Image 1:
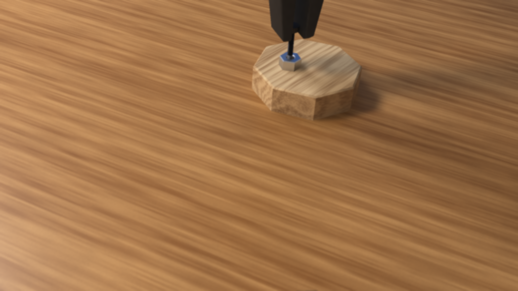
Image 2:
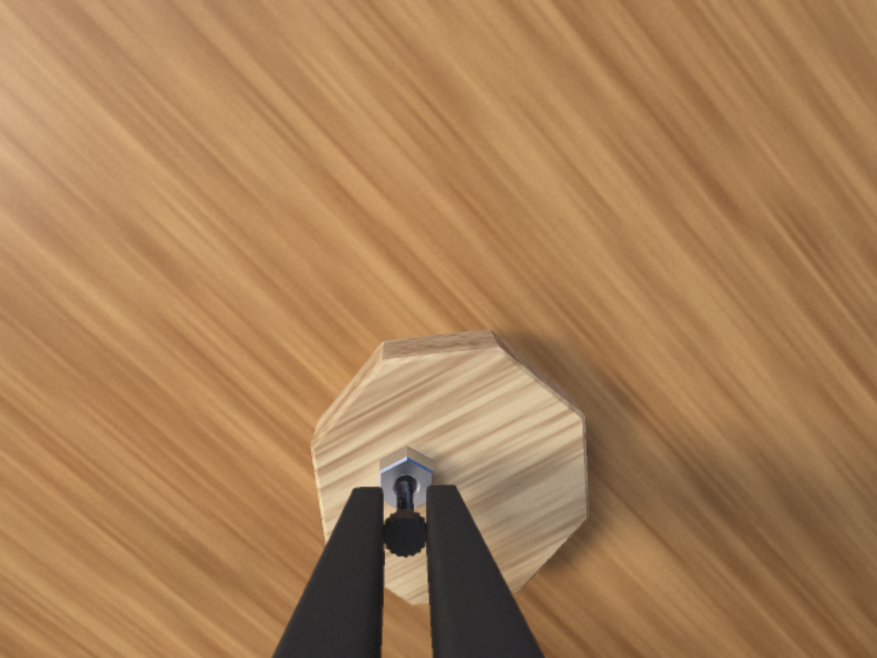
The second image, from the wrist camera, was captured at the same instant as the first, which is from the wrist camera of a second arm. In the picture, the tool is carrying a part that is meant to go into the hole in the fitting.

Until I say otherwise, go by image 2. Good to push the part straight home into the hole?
Yes. It's lined up and straight, so guide it straight in.
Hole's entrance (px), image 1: [290, 56]
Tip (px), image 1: [290, 54]
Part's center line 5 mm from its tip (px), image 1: [290, 46]
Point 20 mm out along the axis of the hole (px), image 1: [293, 21]
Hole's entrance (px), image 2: [406, 486]
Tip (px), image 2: [404, 487]
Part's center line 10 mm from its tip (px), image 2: [405, 515]
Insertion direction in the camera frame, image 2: [-0.05, -0.25, 0.97]
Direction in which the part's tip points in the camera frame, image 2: [-0.05, -0.25, 0.97]
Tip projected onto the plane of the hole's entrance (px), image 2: [404, 484]
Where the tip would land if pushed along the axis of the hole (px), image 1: [289, 56]
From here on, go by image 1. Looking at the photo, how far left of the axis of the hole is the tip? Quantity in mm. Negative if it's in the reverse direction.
0
